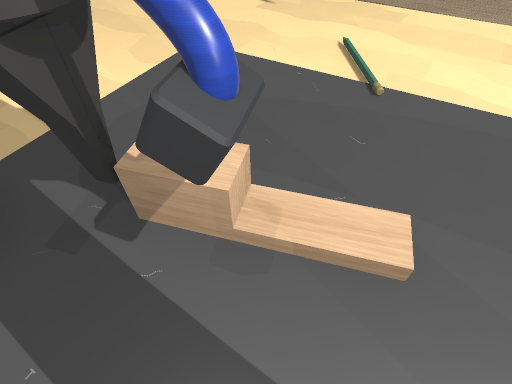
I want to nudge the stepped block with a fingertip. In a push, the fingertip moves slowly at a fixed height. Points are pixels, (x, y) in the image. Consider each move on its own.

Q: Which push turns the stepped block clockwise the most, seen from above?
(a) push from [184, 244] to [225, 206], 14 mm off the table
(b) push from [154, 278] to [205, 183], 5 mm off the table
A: (b)

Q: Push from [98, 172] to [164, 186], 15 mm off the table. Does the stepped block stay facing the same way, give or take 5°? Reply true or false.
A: true

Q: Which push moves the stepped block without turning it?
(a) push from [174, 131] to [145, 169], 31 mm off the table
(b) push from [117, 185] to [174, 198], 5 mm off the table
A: (b)

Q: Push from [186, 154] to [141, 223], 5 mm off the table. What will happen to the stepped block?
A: It slides, and turns counterclockwise by about 30° (seen from above).

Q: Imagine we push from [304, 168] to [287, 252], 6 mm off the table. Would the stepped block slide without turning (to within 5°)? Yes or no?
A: No

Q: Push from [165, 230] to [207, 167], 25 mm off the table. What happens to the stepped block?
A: It slides, and turns clockwise by about 20° (seen from above).

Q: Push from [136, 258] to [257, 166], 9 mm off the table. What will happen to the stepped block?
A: It slides, and turns clockwise by about 30° (seen from above).

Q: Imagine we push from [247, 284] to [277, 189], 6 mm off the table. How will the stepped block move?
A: It slides, and turns counterclockwise by about 35° (seen from above).

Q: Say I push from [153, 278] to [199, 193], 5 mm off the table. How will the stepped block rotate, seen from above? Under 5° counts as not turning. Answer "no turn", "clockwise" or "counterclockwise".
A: clockwise

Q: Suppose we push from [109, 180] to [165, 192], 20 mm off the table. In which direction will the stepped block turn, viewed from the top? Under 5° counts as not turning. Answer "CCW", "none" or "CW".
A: none

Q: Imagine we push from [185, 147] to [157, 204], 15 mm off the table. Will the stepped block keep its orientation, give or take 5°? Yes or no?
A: No

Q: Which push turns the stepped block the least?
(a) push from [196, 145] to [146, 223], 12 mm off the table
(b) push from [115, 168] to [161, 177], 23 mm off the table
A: (b)

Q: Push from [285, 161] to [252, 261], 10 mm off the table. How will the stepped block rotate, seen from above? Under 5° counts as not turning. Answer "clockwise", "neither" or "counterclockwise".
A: clockwise
